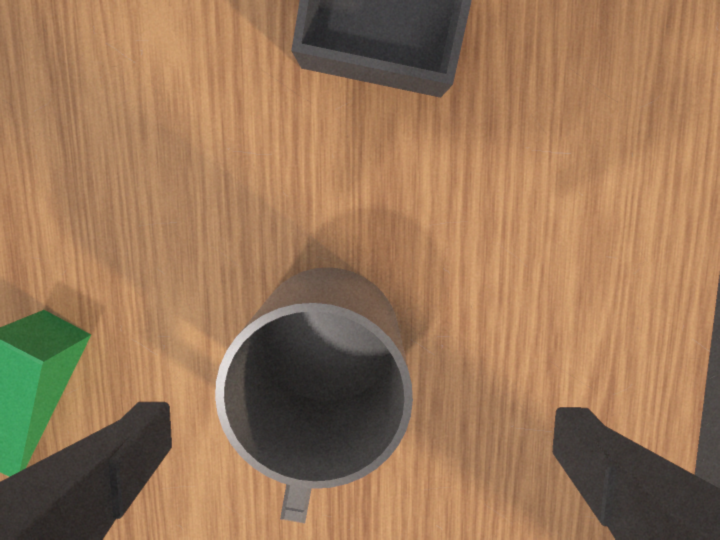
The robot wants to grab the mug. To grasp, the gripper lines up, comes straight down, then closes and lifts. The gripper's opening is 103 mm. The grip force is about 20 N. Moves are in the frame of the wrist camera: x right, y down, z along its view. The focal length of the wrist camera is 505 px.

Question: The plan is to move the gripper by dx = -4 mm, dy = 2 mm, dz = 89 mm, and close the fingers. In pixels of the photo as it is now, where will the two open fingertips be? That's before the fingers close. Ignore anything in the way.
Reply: (237, 368) and (468, 371)

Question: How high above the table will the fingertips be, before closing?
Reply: 69 mm

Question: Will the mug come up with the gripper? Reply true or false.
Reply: false
